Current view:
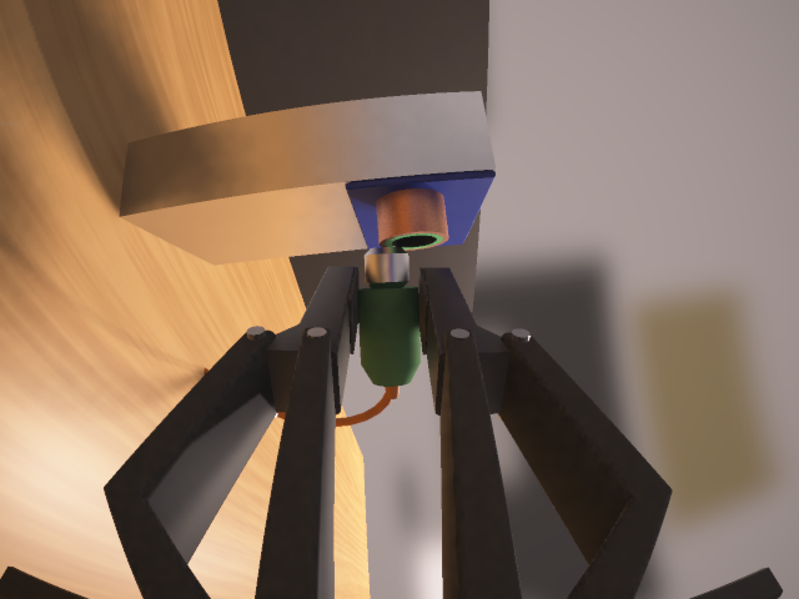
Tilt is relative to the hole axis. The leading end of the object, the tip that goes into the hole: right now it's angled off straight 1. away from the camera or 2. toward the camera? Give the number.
2

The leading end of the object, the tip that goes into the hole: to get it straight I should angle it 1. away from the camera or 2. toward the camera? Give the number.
1

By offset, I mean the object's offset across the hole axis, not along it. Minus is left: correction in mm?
10 mm

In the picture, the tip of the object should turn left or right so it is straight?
left
